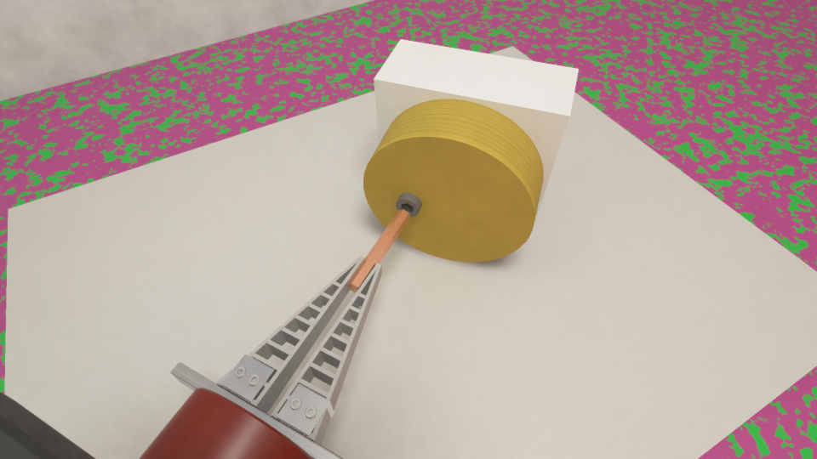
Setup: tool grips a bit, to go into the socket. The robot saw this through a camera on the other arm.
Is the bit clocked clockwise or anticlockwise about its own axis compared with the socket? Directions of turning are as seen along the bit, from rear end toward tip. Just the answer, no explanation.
Anticlockwise
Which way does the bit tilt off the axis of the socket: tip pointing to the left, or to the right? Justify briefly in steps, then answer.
Tip at (404, 213)
50 mm back along its center line: (363, 273)
If it were straight, that would be at (375, 278)
The difference has a component of 12.8 px to the left
At about 1.79 px/mm, that's 12.8 / 1.79 = 7.2 mm
Its rear end leans asin(7.2 / 50) = 8° that way, so its tip points to the right
Final answer: Right
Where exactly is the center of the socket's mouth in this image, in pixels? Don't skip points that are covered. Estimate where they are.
(407, 208)
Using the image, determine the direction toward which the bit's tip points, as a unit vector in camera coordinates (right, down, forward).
[0.45, -0.69, 0.57]
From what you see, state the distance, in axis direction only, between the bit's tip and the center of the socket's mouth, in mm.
3.1 mm
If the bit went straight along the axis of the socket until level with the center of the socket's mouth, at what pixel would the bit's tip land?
(406, 210)
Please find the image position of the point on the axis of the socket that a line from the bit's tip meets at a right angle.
(405, 211)
